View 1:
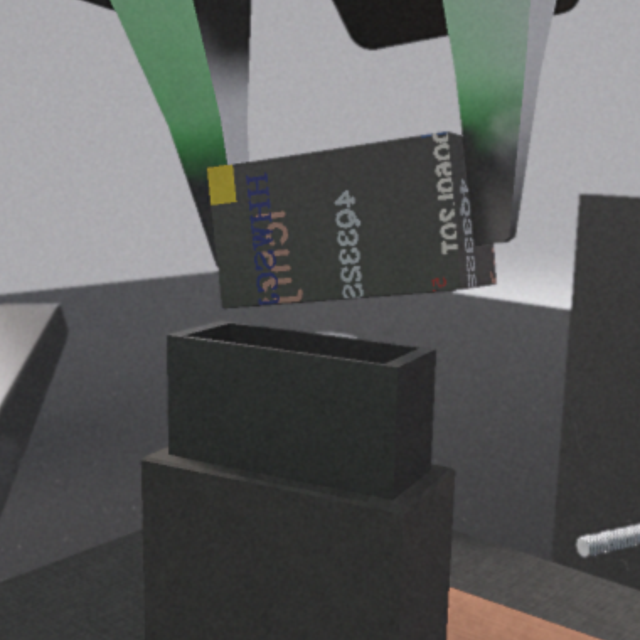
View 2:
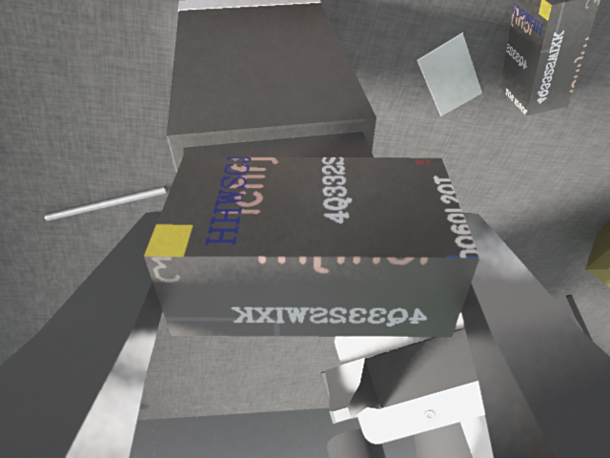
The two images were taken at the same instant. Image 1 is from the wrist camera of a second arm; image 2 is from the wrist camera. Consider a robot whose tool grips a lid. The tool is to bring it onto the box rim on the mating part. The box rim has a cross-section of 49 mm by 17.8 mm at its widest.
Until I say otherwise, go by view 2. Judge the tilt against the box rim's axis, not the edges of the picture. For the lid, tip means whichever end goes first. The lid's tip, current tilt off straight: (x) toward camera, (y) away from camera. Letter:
y
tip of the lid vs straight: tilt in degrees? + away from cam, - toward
+5°
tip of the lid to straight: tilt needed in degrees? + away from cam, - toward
-5°
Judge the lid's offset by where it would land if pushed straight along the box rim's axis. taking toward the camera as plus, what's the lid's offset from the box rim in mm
+13.9 mm
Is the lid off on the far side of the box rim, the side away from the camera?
No
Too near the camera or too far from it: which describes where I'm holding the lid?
Too near the camera.
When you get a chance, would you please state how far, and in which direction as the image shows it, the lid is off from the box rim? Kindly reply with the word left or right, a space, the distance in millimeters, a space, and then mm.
right 6.8 mm
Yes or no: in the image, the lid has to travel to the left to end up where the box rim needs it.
Yes
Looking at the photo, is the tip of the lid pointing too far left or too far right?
It's pointing too far right.
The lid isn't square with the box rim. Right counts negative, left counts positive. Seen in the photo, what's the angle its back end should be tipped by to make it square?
-9°
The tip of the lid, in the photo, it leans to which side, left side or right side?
right
